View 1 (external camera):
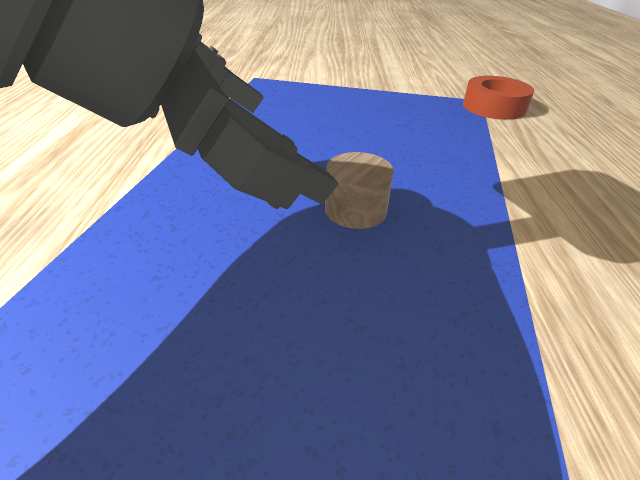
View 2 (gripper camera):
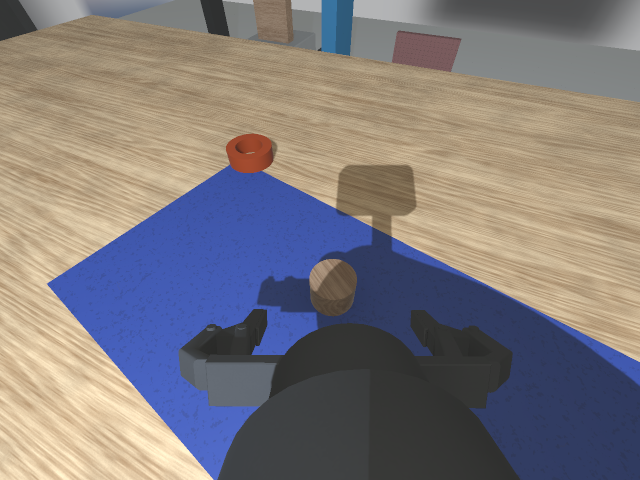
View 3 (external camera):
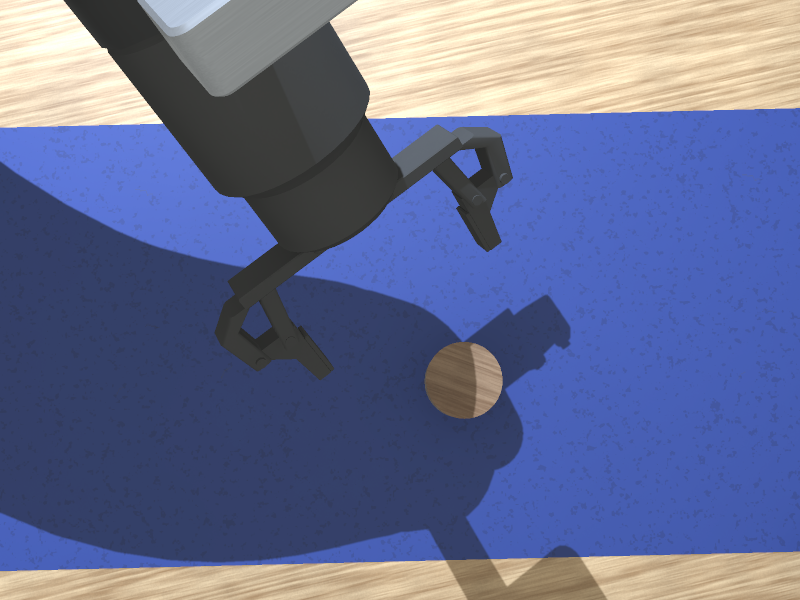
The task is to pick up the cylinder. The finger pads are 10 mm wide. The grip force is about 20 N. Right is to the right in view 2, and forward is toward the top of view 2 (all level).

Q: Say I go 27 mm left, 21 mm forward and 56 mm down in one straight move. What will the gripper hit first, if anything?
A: The table
